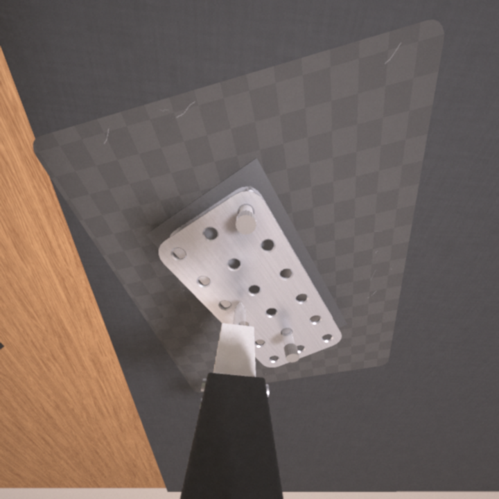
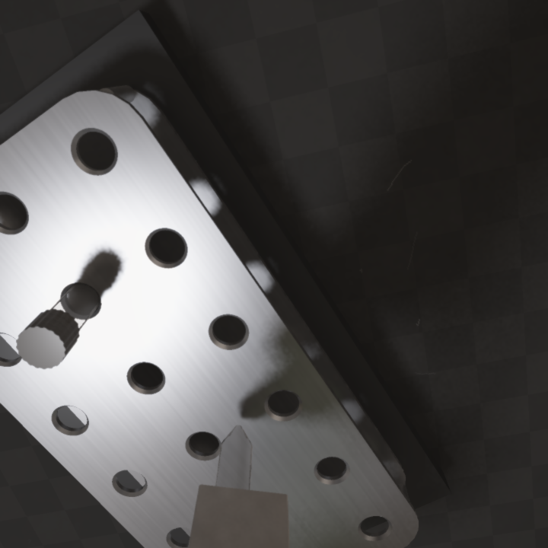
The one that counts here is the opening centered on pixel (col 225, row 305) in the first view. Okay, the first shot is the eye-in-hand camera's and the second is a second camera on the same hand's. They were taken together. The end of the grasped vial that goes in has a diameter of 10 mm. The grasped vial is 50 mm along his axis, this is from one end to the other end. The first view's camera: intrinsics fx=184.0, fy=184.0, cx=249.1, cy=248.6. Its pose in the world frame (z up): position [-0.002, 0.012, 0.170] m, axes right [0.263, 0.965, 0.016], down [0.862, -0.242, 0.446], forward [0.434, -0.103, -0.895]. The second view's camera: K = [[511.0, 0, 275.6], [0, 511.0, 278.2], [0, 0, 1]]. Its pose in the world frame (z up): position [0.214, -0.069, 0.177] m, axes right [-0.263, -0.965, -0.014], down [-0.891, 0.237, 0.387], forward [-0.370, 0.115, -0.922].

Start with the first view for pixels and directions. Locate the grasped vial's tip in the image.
(240, 303)
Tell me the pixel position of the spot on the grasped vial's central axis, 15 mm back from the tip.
(239, 315)
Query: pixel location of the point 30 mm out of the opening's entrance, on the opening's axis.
(221, 332)
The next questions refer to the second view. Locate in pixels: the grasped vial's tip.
(238, 427)
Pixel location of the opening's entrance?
(283, 405)
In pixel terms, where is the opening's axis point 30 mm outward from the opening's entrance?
(283, 472)
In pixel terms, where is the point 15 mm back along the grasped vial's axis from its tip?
(235, 461)
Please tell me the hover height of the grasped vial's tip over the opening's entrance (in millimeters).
4
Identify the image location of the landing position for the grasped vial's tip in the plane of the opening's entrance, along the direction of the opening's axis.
(239, 419)
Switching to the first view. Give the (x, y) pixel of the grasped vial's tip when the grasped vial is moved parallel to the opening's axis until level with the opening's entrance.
(240, 300)
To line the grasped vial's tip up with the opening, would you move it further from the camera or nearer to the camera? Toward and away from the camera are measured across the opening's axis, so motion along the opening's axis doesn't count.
further
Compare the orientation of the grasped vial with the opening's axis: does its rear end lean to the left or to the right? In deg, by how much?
1 degree left
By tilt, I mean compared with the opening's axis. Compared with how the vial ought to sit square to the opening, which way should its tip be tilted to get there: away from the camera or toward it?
Toward it
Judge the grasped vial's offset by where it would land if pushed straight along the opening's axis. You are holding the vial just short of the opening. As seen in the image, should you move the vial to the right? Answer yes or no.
No
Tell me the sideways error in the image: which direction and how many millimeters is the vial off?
Right, 14 mm
